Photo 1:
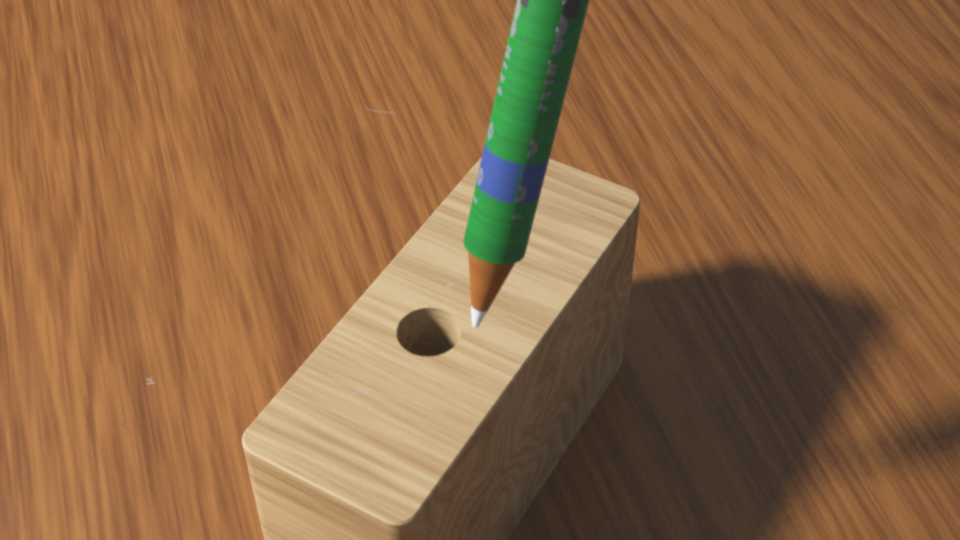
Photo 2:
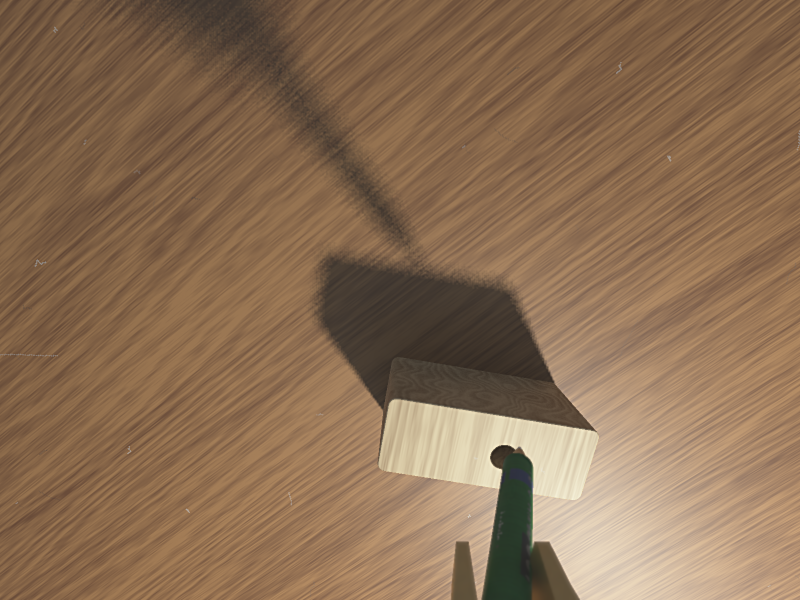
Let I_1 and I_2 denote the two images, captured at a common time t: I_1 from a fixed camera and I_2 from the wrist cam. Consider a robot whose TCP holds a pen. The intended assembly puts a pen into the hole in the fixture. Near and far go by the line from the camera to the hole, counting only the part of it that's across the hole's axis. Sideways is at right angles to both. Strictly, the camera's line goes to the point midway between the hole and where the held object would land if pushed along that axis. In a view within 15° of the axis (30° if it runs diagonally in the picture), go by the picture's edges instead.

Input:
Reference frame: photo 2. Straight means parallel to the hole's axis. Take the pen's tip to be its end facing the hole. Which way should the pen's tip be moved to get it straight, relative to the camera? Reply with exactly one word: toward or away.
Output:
toward
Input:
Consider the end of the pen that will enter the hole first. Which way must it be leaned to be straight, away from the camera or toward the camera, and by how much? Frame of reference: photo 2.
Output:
Toward the camera, 13°
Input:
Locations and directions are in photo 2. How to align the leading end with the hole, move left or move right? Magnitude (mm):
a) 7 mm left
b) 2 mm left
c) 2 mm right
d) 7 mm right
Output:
a
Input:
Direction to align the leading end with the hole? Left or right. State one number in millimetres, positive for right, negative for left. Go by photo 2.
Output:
-7
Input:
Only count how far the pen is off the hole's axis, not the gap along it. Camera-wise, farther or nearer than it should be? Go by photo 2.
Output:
Nearer
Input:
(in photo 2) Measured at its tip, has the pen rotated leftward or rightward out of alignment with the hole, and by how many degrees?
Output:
Rightward, 13°
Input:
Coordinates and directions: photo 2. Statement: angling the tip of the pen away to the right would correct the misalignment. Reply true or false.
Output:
false
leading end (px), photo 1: x=475, y=325
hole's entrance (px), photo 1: x=428, y=331
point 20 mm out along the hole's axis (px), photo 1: x=424, y=245
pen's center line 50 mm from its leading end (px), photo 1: x=547, y=23
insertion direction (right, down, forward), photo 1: [0.01, 0.68, 0.73]
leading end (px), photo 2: x=519, y=447
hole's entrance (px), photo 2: x=503, y=457
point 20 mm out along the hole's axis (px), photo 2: x=517, y=491
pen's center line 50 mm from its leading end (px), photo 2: x=512, y=537
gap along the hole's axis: 9 mm
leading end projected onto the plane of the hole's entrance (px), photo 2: x=513, y=434
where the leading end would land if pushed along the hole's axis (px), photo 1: x=476, y=361
